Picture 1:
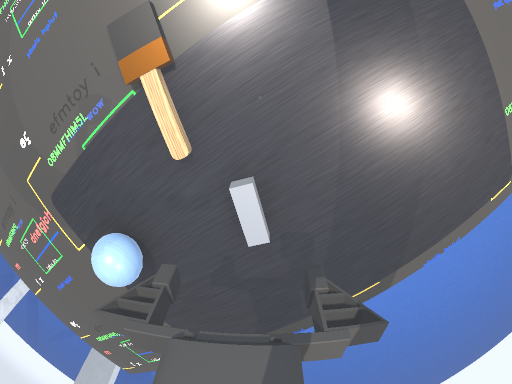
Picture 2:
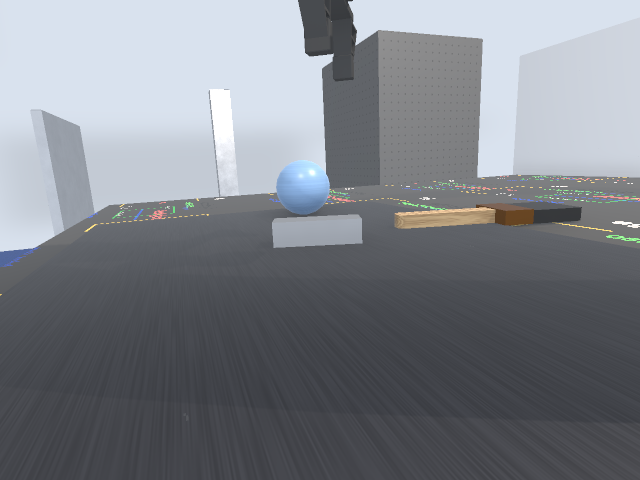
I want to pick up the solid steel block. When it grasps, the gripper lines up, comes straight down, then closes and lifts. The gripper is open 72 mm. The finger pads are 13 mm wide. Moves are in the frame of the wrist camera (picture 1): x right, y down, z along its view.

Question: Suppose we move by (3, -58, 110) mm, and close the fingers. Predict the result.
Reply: It's held firmly, and lifts cleanly.

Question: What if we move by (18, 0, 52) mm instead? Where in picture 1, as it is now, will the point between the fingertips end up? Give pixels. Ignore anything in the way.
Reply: (268, 255)

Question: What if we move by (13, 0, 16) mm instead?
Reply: (262, 269)

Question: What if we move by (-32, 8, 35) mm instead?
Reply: (199, 271)

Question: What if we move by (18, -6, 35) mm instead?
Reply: (269, 253)
